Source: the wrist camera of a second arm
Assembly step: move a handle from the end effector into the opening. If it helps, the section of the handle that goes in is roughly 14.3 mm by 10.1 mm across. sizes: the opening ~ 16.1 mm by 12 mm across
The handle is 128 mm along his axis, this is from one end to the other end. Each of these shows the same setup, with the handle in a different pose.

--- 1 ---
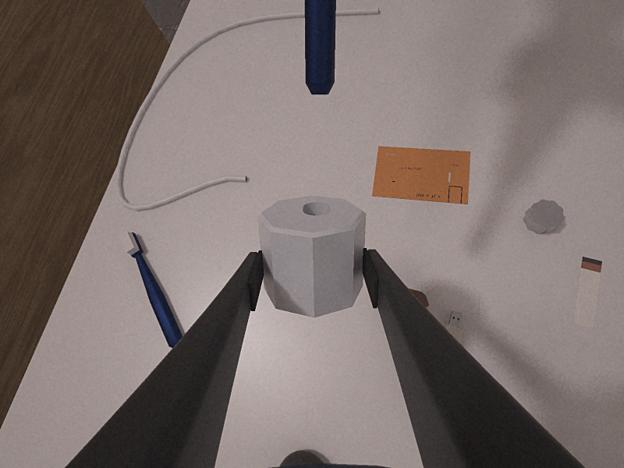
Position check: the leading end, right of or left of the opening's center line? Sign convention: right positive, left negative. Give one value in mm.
1.9

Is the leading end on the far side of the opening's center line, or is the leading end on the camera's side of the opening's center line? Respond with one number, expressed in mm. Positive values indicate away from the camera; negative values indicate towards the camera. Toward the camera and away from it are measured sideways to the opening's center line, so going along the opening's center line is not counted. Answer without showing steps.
2.9

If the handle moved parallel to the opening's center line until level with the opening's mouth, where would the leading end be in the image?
[321, 206]

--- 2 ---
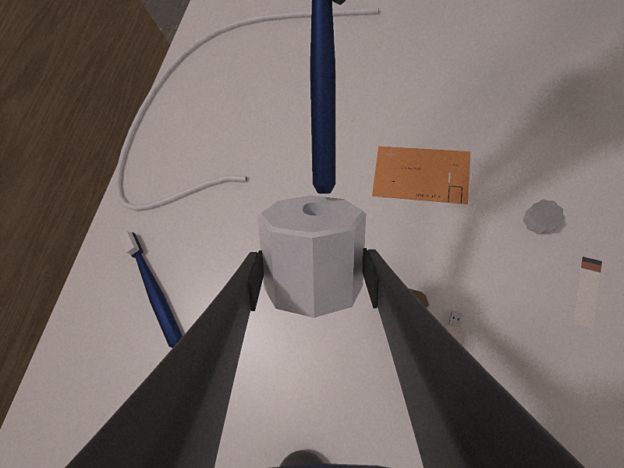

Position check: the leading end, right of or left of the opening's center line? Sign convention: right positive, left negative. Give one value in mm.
3.2

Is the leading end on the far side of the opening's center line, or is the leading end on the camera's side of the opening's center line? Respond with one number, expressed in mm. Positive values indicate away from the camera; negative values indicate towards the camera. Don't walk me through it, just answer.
9.0

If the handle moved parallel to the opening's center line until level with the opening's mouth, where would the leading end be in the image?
[324, 201]

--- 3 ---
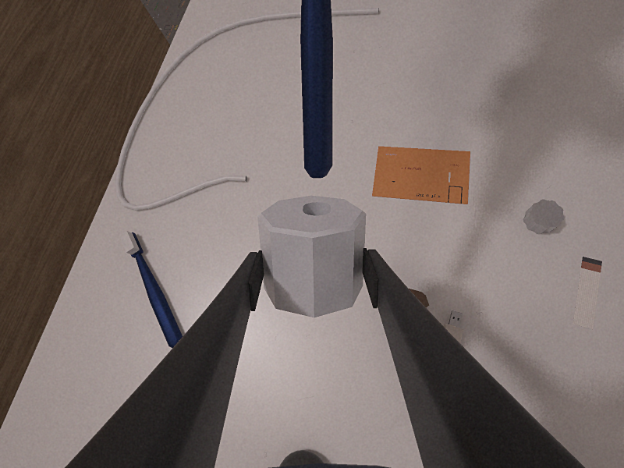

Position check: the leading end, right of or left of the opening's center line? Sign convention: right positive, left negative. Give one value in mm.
1.0

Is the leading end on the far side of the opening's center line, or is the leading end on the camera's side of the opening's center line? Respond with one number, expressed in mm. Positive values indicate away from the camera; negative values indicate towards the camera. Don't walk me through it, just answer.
5.3

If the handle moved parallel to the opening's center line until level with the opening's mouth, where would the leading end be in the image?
[319, 204]

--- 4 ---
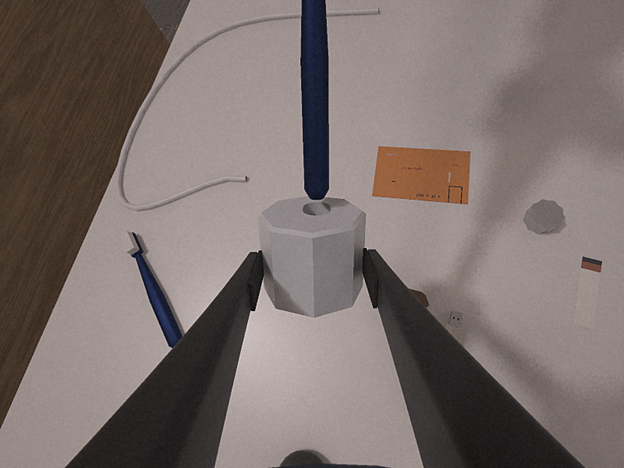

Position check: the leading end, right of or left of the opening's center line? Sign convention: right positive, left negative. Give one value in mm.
0.0

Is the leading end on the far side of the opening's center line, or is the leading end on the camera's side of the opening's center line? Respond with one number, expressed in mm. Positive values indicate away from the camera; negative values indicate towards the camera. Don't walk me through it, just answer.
0.0

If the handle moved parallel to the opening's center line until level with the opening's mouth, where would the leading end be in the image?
[316, 208]

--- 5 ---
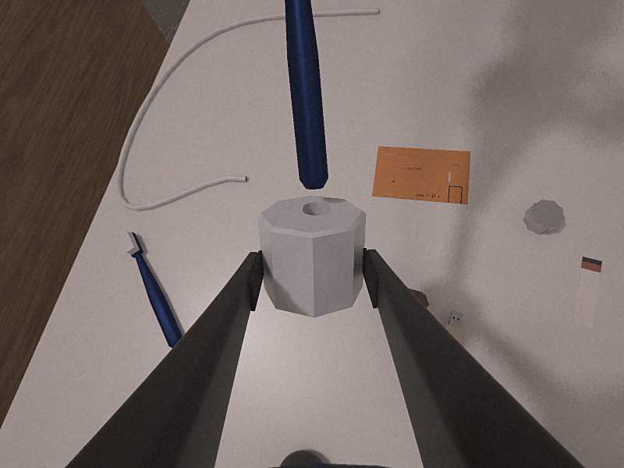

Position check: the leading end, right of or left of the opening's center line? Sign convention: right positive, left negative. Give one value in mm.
-0.8

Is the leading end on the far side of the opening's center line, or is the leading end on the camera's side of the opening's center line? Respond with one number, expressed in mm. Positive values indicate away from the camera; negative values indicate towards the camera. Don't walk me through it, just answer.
1.7

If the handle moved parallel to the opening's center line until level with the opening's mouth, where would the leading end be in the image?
[314, 207]

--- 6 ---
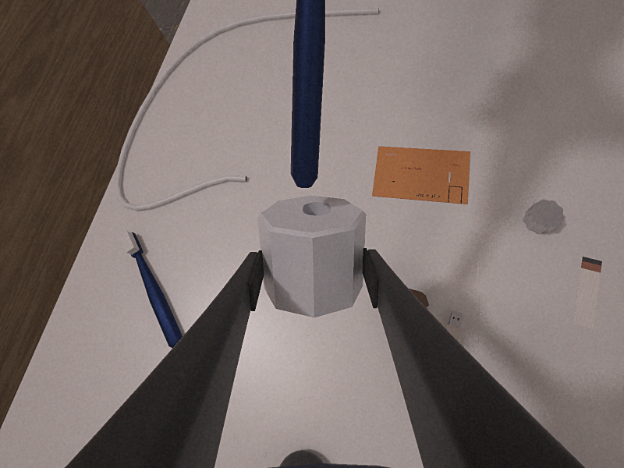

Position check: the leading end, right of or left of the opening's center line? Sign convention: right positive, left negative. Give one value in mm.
-5.2

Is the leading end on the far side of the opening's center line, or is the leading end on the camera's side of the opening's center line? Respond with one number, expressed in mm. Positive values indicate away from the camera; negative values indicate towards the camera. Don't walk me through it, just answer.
-4.8

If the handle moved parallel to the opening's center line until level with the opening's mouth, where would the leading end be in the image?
[304, 212]

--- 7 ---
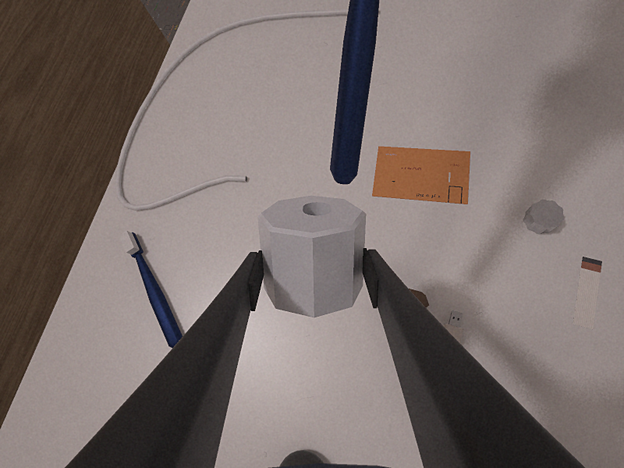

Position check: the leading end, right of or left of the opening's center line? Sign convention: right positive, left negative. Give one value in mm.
10.6

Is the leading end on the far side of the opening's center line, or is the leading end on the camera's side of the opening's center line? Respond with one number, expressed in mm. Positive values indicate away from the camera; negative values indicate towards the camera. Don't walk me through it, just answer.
0.8

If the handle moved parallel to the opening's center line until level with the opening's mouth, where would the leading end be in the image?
[341, 207]
